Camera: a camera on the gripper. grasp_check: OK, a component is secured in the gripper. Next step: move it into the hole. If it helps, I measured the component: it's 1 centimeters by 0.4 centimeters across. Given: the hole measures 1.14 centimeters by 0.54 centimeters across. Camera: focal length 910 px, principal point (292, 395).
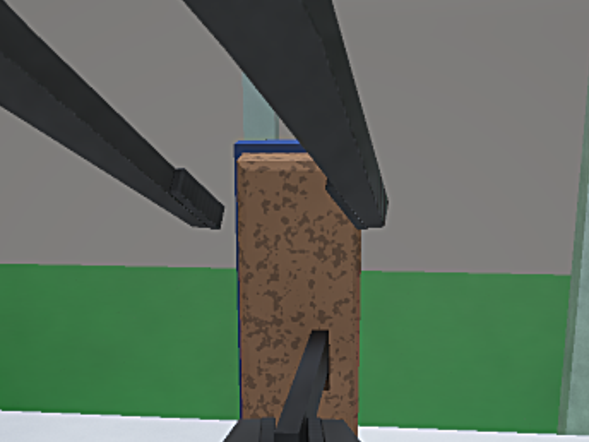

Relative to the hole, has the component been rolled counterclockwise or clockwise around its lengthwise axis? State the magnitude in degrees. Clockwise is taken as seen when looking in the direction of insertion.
Clockwise, 0.8°
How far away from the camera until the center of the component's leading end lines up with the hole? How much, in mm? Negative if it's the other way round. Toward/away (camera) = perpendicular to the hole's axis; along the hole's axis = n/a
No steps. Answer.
4.6
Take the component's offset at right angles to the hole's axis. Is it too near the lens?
Yes
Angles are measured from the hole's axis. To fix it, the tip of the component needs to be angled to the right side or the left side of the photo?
It needs to be angled to the left side.
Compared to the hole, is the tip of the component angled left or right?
Right.
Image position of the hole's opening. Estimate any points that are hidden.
(318, 367)
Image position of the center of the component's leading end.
(320, 350)
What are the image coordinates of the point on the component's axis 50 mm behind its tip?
(298, 421)
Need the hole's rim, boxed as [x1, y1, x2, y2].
[307, 344, 330, 390]
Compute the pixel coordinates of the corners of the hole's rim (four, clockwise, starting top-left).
(307, 344), (330, 344), (329, 390), (307, 390)
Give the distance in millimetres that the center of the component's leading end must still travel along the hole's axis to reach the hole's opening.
1.5 mm
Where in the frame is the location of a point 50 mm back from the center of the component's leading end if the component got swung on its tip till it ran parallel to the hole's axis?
(331, 419)
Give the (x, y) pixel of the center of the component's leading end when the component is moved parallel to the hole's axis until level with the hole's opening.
(319, 348)
